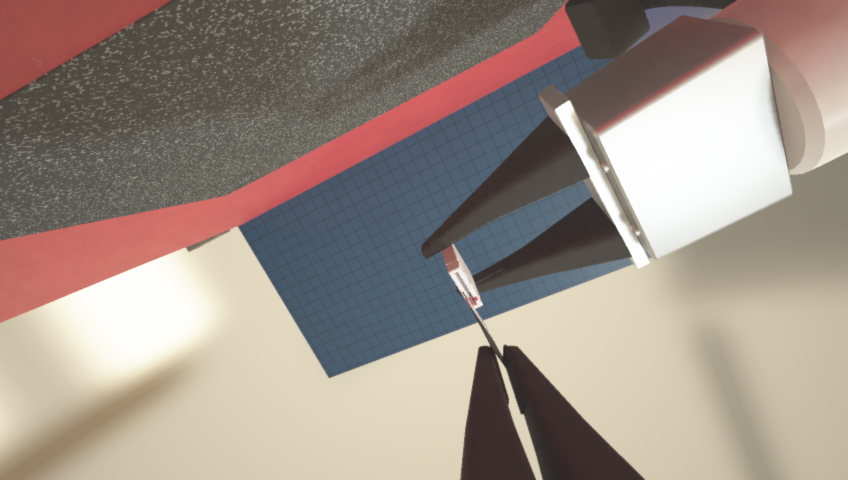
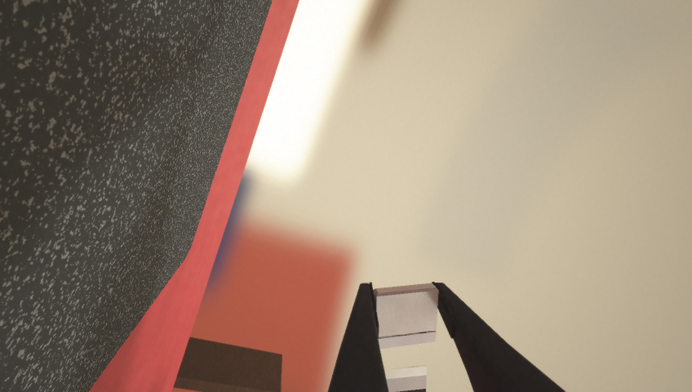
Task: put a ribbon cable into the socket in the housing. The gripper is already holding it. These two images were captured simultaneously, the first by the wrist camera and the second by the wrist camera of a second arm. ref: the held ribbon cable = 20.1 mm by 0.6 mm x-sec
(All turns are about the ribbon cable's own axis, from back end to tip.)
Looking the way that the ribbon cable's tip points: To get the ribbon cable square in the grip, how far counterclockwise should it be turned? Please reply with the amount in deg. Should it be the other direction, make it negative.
-30
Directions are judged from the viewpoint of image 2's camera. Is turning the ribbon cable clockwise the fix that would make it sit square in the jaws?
No
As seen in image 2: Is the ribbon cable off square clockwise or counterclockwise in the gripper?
Clockwise
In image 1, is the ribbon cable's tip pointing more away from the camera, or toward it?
Away
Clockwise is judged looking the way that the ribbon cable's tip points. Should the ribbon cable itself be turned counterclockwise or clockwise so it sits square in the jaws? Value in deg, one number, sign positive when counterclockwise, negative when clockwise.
-30
